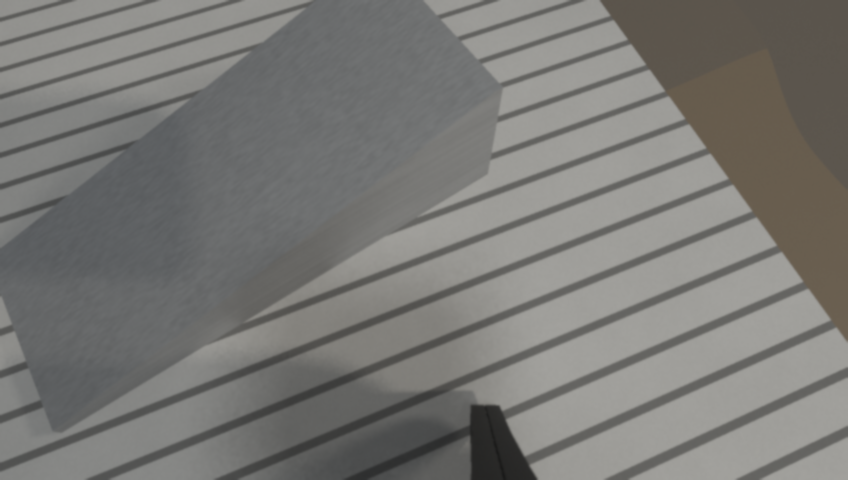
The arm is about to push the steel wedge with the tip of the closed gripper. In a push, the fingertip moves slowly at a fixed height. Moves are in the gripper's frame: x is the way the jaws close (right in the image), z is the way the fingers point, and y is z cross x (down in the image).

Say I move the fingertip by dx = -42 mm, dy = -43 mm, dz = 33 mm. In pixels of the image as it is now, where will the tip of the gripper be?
(298, 172)

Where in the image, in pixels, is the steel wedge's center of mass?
(294, 162)

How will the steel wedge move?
It slides along with almost no turn.

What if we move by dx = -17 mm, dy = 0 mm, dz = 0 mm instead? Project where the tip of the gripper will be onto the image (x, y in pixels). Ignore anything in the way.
(397, 413)

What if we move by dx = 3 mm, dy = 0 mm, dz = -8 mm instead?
(504, 439)
